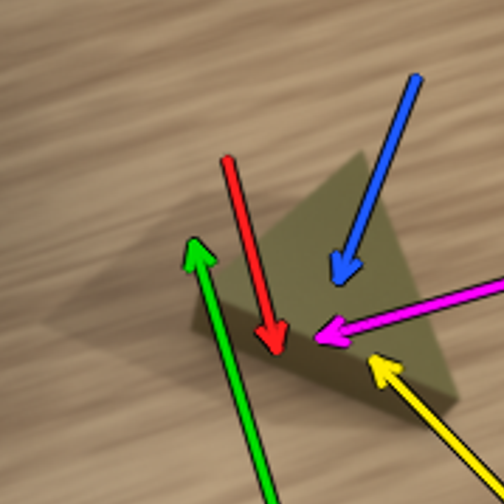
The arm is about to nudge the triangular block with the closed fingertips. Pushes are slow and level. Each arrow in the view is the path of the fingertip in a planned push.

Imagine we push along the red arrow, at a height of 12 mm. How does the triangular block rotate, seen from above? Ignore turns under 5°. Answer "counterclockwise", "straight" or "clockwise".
counterclockwise
